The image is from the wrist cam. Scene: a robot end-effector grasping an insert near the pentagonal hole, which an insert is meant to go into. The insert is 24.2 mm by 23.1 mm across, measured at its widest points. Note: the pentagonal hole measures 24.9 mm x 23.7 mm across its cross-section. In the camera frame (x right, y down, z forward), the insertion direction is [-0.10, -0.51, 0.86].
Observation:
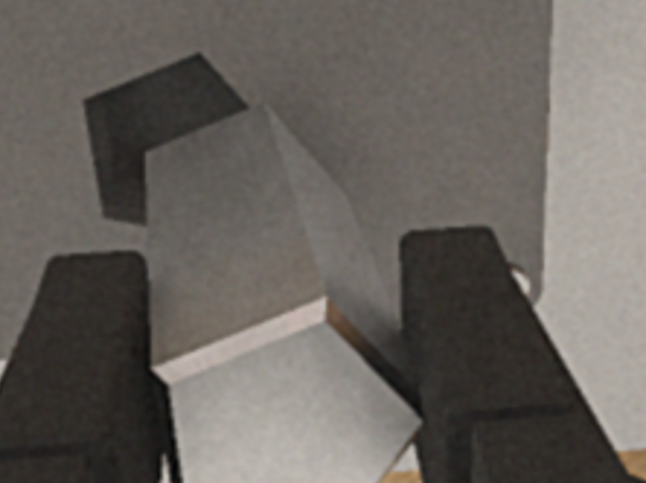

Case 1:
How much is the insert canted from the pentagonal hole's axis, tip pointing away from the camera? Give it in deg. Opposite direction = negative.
1
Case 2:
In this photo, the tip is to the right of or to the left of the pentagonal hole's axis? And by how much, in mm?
7.6 mm right
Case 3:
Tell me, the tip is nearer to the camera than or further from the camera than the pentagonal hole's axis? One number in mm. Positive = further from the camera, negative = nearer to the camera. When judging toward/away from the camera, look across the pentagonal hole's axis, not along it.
2.9
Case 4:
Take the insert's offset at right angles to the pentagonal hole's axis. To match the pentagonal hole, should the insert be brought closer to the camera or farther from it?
Closer
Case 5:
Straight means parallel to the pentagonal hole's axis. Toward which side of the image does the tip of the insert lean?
Left
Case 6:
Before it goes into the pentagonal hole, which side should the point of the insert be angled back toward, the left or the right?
It should be angled back toward the right.
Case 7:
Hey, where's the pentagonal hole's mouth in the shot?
(179, 154)
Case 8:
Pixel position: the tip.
(239, 199)
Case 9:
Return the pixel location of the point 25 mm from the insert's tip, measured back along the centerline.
(258, 291)
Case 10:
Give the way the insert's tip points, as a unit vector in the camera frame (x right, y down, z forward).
[-0.18, -0.50, 0.85]
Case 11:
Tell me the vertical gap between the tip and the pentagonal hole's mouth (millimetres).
5.8
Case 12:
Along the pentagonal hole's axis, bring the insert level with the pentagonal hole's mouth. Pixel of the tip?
(239, 181)
